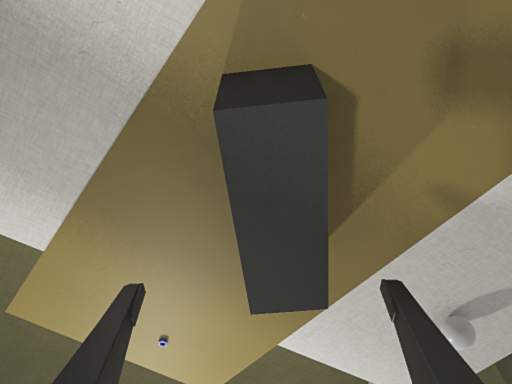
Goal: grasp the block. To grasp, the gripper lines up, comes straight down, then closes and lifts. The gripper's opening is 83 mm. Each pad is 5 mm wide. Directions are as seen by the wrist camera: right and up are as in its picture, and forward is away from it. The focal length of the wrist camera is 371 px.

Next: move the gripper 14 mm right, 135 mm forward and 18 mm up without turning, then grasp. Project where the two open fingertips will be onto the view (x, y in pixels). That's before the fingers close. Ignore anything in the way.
(220, 214) and (335, 211)

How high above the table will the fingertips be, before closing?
49 mm

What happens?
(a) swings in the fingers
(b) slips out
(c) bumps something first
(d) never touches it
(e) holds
e

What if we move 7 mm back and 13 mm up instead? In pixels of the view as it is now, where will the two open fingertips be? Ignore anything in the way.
(138, 253) and (387, 248)

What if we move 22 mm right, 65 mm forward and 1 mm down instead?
(223, 257) and (380, 254)

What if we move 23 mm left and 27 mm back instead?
(34, 312) and (330, 307)
